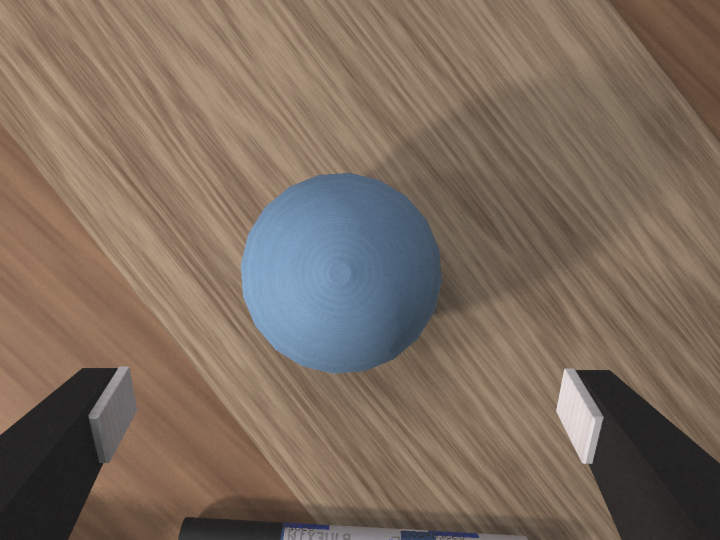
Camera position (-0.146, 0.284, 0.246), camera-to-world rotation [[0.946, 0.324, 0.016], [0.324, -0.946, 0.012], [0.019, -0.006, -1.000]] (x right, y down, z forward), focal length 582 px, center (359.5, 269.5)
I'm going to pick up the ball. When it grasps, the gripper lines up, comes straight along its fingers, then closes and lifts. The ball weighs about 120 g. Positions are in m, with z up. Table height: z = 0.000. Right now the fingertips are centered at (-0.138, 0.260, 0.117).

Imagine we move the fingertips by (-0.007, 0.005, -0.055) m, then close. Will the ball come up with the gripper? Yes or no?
No

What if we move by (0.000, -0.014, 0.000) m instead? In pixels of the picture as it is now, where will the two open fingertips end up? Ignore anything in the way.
(113, 448) and (539, 449)

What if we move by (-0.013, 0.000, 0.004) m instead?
(70, 372) and (510, 374)

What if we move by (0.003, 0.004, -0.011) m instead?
(167, 367) and (556, 369)

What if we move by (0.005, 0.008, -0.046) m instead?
(215, 337) and (528, 339)

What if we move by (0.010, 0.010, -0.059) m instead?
(241, 333) and (531, 335)

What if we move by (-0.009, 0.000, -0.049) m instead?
(166, 347) and (474, 348)
